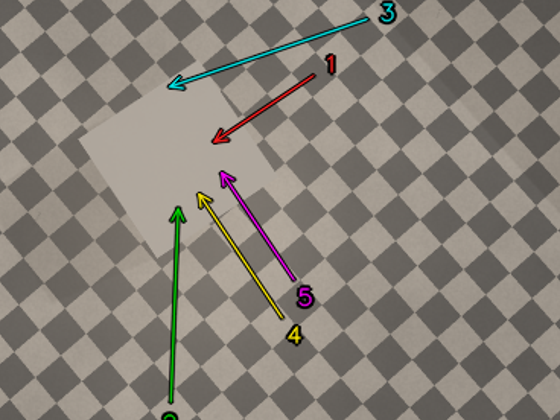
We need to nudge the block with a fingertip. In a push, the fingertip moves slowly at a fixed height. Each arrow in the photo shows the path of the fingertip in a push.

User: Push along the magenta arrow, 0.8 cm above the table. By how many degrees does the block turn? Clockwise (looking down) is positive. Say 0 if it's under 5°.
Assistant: -33
